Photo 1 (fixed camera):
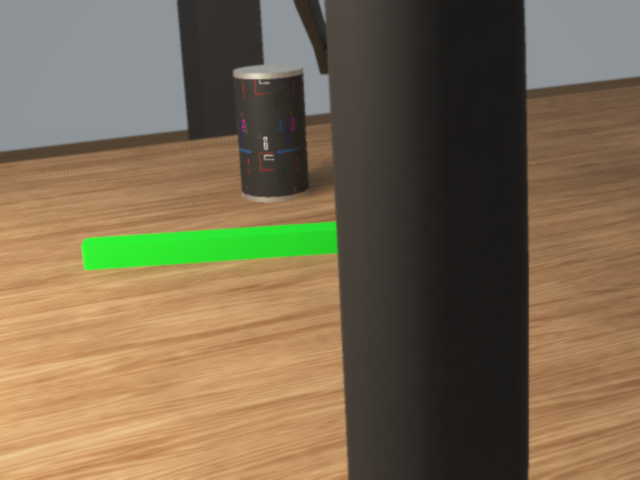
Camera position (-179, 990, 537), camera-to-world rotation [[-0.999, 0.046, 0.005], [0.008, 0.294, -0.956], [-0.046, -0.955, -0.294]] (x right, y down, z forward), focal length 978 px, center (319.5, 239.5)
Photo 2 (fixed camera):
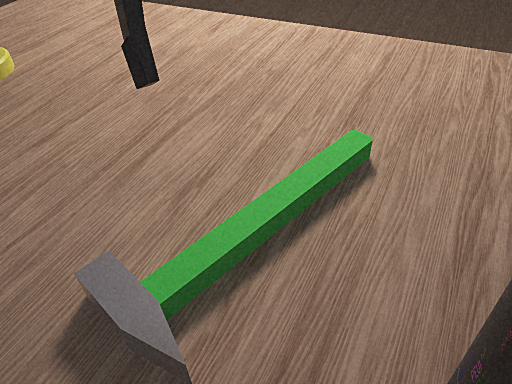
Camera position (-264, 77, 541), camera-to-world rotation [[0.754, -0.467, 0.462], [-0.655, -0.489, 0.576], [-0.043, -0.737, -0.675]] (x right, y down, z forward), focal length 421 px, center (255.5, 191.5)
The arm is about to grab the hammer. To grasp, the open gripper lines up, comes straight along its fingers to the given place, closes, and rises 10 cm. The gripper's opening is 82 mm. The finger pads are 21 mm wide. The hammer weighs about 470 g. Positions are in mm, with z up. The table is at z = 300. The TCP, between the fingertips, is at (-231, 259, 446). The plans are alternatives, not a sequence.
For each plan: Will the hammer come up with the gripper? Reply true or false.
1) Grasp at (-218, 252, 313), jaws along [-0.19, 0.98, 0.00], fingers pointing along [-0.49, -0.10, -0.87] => true
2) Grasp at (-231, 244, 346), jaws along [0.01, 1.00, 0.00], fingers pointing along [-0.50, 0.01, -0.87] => false
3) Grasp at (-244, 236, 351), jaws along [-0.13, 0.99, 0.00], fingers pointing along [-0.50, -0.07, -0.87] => false
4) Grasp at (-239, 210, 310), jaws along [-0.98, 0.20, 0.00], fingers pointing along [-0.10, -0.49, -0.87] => true
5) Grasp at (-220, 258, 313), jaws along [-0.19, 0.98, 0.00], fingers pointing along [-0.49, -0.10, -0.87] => true
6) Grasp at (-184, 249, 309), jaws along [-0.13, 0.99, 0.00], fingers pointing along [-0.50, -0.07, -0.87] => true
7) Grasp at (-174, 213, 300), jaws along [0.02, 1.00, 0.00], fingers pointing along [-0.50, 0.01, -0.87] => false
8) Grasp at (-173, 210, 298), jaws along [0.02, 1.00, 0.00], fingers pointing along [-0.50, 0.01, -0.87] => false
